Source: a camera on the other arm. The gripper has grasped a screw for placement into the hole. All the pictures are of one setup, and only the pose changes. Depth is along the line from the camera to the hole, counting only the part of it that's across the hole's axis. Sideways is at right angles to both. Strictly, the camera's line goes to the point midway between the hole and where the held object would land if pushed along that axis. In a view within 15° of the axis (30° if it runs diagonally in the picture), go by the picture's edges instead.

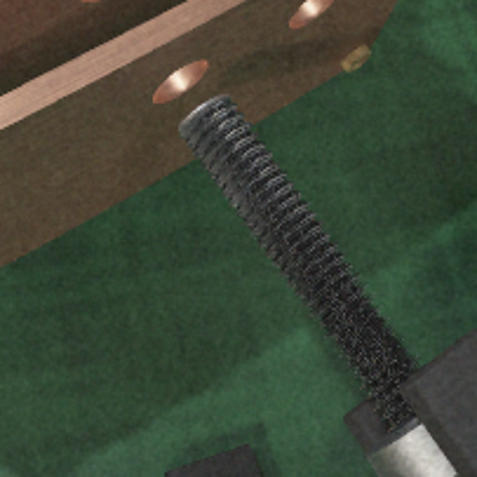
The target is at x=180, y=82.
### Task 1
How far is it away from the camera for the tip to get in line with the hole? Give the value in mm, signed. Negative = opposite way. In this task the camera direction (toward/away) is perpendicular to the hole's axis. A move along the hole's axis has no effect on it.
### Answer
0.0
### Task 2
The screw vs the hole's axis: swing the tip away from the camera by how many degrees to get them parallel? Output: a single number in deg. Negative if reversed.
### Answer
0
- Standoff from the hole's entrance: 6.1 mm

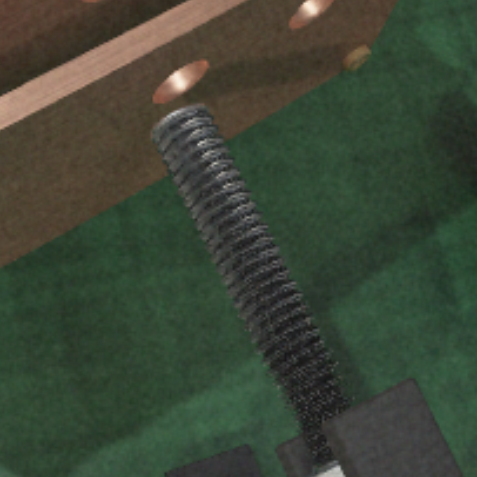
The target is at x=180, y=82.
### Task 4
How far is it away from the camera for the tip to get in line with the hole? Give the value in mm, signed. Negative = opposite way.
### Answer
+1.4
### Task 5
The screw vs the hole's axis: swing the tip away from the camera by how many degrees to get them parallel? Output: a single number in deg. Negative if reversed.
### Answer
-3
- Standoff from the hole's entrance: 5.2 mm

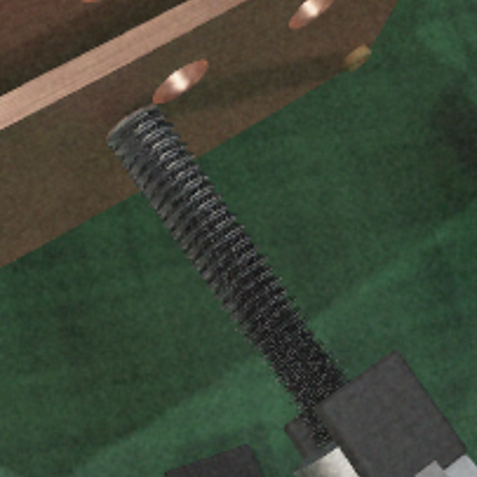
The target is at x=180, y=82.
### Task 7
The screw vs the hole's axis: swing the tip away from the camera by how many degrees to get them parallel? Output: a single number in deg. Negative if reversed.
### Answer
+1
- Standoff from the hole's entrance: 1.9 mm

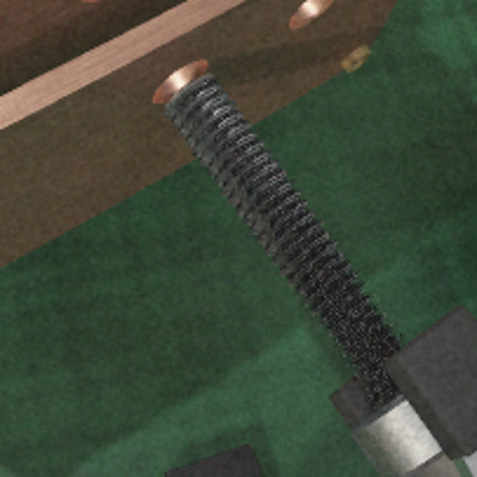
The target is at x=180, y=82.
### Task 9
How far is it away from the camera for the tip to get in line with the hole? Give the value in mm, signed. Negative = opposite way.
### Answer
0.0
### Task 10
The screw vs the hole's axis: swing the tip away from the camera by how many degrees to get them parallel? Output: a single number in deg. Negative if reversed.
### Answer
0
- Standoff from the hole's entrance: 2.2 mm

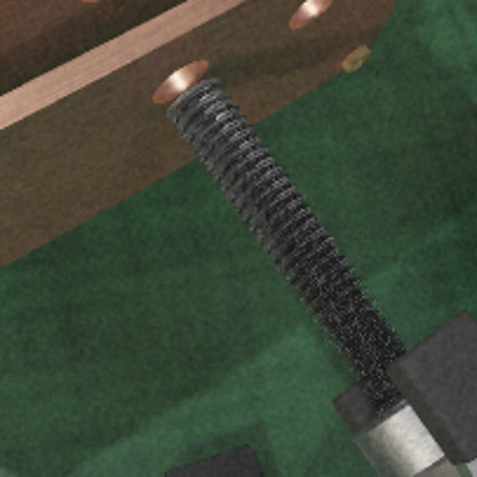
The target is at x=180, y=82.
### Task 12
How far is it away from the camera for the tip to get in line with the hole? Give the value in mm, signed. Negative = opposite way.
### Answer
0.0
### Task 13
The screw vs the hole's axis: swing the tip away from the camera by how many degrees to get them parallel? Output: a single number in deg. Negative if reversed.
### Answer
0
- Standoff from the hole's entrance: 3.0 mm

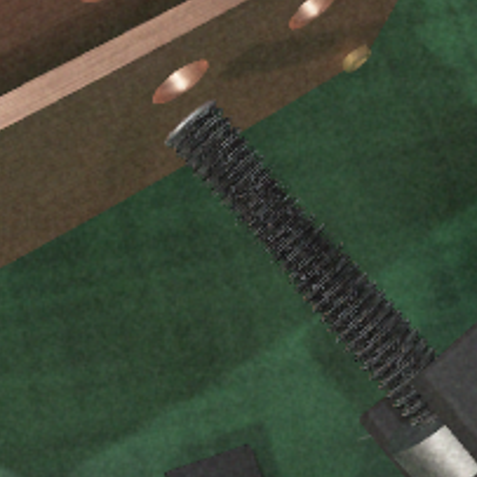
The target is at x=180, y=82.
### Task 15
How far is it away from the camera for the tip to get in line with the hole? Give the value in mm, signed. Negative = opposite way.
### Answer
+6.9
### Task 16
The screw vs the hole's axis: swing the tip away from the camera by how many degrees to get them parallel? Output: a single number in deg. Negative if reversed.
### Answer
+9
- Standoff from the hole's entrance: 7.7 mm
